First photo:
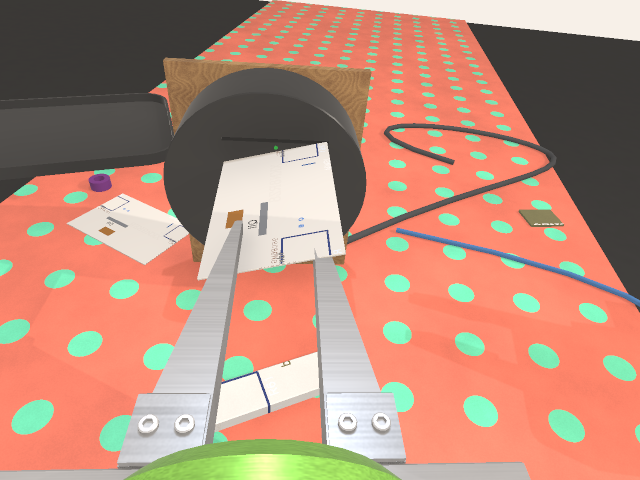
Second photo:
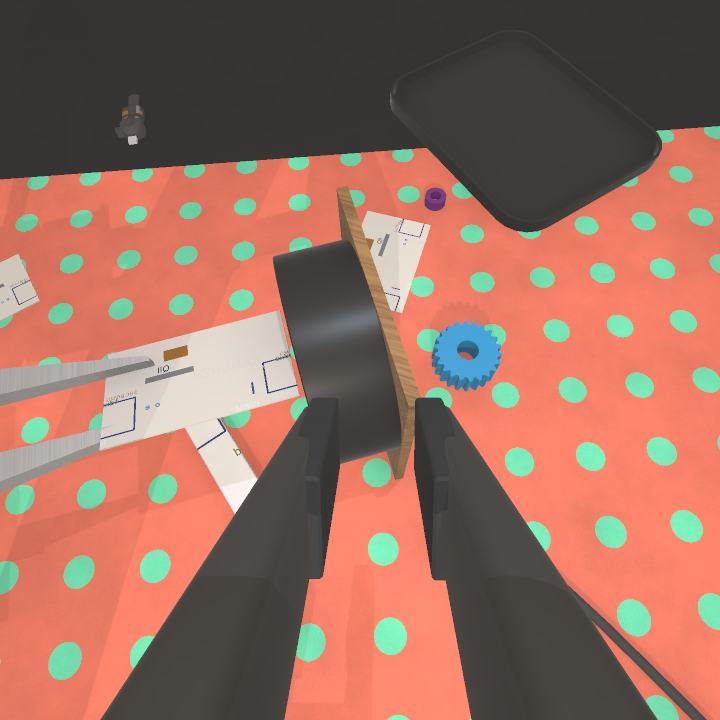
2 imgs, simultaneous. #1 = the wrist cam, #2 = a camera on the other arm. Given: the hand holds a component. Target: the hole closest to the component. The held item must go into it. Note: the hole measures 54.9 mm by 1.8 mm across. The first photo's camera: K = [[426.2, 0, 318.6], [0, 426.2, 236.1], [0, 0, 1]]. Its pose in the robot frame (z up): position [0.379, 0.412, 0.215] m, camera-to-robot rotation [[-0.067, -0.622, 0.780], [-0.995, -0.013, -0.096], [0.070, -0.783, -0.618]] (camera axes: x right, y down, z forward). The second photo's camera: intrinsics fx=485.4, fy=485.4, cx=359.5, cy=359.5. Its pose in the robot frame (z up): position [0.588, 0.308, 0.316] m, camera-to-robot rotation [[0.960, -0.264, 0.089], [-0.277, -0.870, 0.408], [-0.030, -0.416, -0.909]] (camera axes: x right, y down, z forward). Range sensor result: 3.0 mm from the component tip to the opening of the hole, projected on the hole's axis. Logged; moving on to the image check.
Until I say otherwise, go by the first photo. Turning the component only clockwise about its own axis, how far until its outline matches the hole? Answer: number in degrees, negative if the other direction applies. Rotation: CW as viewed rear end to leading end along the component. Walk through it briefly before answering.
Across its leading end, its midline runs from [226, 161] to [324, 142]
Matched to the hole, that would run from [224, 150] to [325, 154]
So it's rolled about 14° counterclockwise
Answer: +14

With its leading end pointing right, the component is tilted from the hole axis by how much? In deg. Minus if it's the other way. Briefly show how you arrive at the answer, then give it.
Leading end at [275, 152]
50 mm back along its center line: [273, 208]
If it were straight, that would be at [271, 208]
The difference has a component of 1.3 px right
At about 2.4 px/mm, that's 1.3 / 2.4 = 0.5 mm
Its rear end leans asin(0.5 / 50) = 1° that way, so its leading end points left
Answer: -1

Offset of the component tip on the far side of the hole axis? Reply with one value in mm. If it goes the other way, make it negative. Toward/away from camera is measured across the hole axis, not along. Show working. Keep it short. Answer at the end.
The first photo: leading end at [275, 152], hole at [275, 140]
The second photo: leading end at [289, 349], hole at [293, 343]
Let g be the gap along the axis, d the offset away from the first photo's camera, and s the offset to the right in the first photo
s ≈ 0.0 mm
In the first photo it looks 5.8 mm out along the axis: 0.44 g + 0.9 d = 5.8
In the second photo it looks 2.8 mm out along the axis: 1.0 g - 0.04 d + 0.02 s = 2.8
Solving: g = 3.0 mm, d = 5.0 mm
Answer: +5.0

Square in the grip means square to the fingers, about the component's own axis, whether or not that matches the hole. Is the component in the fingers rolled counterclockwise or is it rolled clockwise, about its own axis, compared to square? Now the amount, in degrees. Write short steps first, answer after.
Across its leading end, its midline runs from [226, 161] to [324, 142]
Square in the fingers, that would run from [224, 150] to [325, 154]
So it's rolled about 14° counterclockwise
Answer: Counterclockwise, 14°
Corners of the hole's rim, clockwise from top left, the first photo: [222, 136], [328, 141], [328, 144], [222, 140]
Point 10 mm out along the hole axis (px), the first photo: [275, 149]
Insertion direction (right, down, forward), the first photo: [-0.05, -0.62, 0.78]
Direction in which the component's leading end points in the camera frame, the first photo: [-0.06, -0.63, 0.78]
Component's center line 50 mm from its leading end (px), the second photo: [183, 378]
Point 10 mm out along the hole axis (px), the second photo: [272, 349]
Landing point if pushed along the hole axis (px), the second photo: [295, 348]
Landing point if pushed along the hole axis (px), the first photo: [275, 149]
